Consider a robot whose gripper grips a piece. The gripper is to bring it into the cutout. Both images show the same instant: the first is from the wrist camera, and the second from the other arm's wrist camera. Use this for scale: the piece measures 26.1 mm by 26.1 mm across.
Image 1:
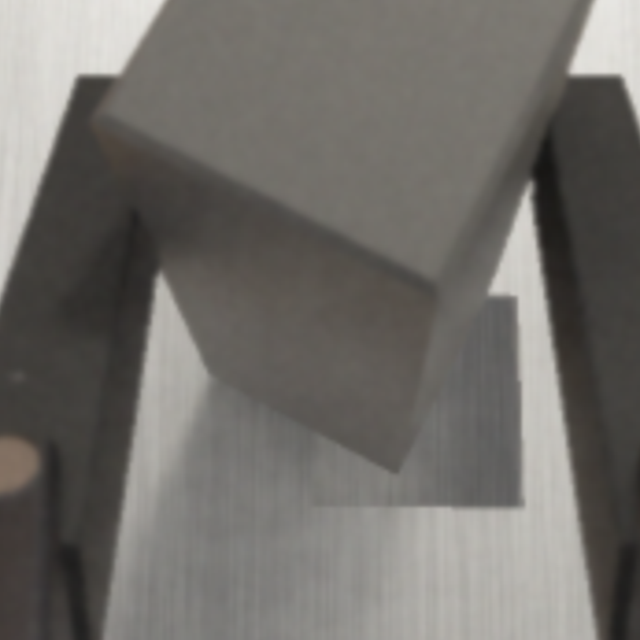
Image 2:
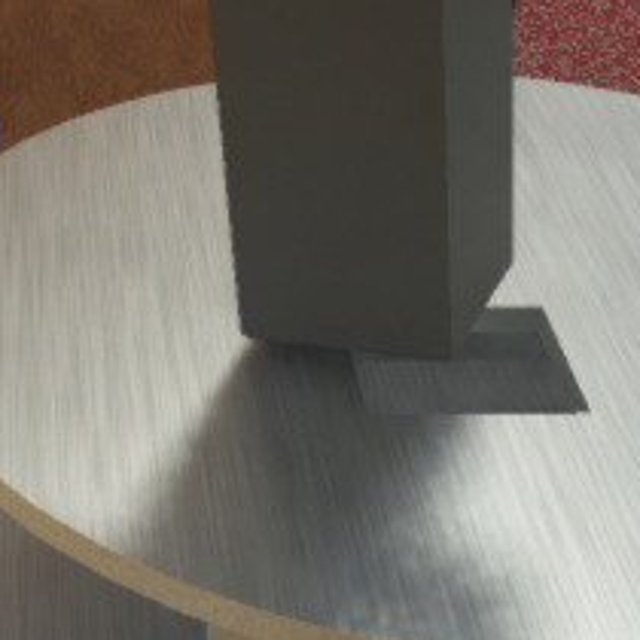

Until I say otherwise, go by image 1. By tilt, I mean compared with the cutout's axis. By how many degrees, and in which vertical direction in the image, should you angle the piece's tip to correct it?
2° up
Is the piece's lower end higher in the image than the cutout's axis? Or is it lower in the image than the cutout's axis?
higher
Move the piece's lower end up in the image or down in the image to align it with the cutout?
down
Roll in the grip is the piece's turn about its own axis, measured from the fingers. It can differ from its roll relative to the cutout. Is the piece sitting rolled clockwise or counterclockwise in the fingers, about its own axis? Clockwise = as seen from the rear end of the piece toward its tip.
clockwise
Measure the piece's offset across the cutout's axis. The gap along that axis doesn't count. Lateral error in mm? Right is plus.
-9 mm
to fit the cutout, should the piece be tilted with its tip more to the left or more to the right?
left
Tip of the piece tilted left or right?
Right
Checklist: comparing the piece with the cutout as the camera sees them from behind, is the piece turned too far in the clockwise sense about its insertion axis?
Yes
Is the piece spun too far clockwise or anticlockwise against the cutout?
clockwise
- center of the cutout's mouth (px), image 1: (418, 397)
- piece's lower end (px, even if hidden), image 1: (351, 330)
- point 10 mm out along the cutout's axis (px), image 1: (431, 388)
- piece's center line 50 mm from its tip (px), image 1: (352, 232)
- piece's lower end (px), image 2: (380, 304)
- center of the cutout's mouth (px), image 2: (460, 357)
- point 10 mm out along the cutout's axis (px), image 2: (469, 282)
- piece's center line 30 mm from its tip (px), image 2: (368, 58)
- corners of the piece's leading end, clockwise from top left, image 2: (321, 252), (504, 271), (446, 362), (250, 338)
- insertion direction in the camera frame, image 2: [-0.08, 0.78, 0.63]
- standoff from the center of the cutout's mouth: 3 mm
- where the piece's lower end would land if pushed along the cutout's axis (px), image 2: (378, 327)
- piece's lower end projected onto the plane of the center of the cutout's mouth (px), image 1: (348, 334)
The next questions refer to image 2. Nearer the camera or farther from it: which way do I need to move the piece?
Nearer the camera.
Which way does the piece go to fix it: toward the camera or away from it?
Toward the camera, 6 mm.
